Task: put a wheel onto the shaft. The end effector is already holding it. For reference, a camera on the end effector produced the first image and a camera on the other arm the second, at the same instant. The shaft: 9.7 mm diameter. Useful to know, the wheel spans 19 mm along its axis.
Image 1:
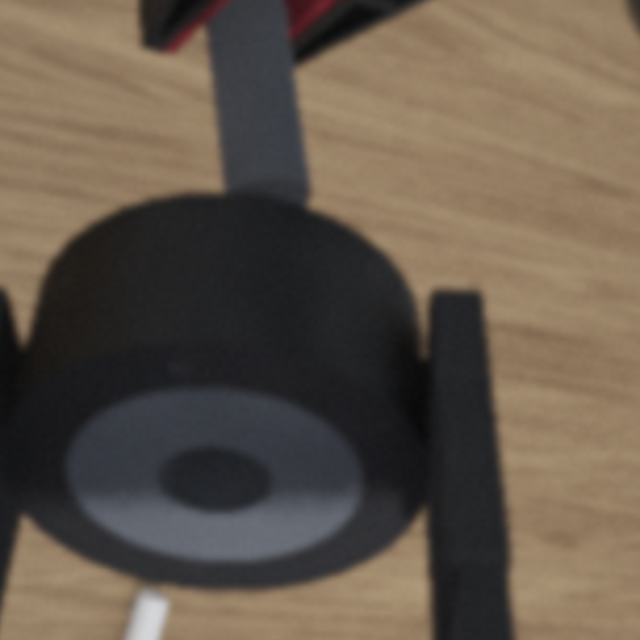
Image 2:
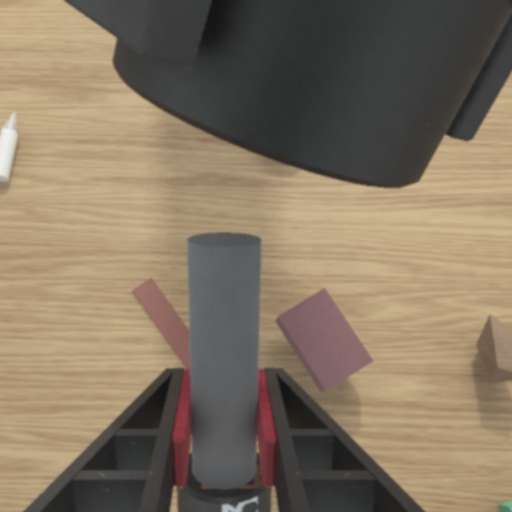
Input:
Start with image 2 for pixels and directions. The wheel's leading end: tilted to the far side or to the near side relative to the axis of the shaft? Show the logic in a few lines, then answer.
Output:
If it were straight, the wheel would be seen about 91° from end-on
It's seen about 80° from end-on
Its rear end leans 91 - 80 = 11° to the near side, so its leading end points to the far side
Final answer: far side
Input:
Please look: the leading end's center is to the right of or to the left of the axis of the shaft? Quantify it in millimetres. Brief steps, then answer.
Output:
Leading end at (269, 119), shaft at (224, 239)
Gap along the axis ≈ 14.6 mm
Pushed straight on, it lands at (266, 236)
Its miss has a component of 41.8 px right
Scale that way ≈ 7.58 px/mm
Offset = 41.8 / 7.58 = 5.5 mm
Final answer: right, 5.5 mm
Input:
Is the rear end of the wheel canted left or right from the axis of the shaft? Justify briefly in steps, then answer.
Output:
Leading end at (269, 119)
10 mm back along its center line: (300, 33)
If it were straight, that would be at (271, 29)
The difference has a component of 28.2 px right
At about 8.61 px/mm, that's 28.2 / 8.61 = 3.3 mm
Its rear end leans asin(3.3 / 10) = 19° that way, so its leading end points left
Final answer: right
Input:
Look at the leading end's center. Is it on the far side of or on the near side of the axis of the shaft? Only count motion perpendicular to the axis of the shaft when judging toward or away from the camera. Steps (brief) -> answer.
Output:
Image 2: leading end at (269, 119), shaft at (224, 239)
Image 1: leading end at (229, 326), shaft at (268, 199)
Let g be the gap along the axis, d the offset away from image 2's camera, and s the offset to the right in image 2
s ≈ 5.5 mm
In image 2 it looks 14.7 mm out along the axis: 0.98 g + 0.2 d - 0.01 s = 14.7
In image 1 it looks -5.8 mm across the axis (right is positive): -0.62 d - 0.78 s = -5.8
Solving: g = 14.6 mm, d = 2.4 mm
Final answer: far side
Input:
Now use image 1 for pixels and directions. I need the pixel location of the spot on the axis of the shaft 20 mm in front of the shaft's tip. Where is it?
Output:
(291, 374)
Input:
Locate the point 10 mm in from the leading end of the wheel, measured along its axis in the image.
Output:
(221, 405)
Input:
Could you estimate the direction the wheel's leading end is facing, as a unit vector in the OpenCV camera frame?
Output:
[0.03, -0.68, 0.73]
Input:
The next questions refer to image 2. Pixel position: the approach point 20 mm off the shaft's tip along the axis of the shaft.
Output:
(224, 70)
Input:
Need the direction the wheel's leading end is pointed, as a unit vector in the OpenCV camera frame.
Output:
[-0.32, 0.80, 0.50]
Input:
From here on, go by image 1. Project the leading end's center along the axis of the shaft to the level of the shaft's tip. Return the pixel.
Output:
(215, 199)
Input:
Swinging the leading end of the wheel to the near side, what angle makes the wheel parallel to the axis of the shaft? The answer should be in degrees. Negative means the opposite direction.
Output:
21
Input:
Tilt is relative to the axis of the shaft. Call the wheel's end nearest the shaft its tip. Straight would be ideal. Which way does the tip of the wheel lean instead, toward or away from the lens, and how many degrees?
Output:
Away from the lens, 21°
